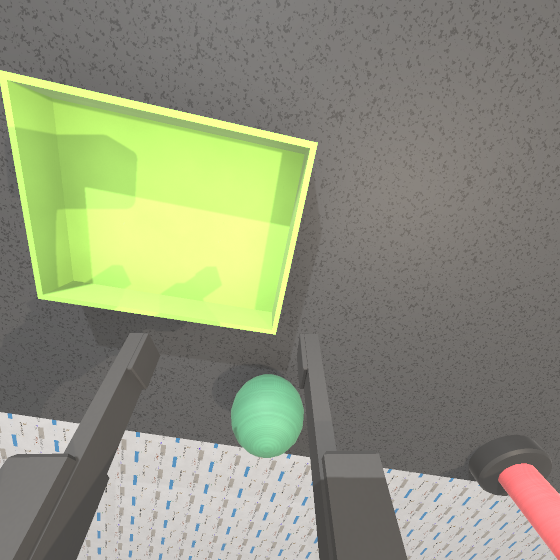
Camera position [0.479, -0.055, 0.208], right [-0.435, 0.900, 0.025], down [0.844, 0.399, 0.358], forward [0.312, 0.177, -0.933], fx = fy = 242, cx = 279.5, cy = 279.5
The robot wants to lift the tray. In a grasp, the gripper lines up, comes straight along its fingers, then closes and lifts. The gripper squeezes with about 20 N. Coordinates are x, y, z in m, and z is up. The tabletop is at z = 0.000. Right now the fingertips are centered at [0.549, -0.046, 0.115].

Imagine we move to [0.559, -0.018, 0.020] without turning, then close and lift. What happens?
It's held firmly, and lifts cleanly.

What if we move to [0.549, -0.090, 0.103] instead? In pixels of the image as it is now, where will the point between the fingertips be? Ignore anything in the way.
[143, 295]

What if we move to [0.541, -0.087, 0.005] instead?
[207, 241]

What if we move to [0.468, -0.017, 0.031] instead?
[329, 198]

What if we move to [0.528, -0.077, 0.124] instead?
[166, 287]
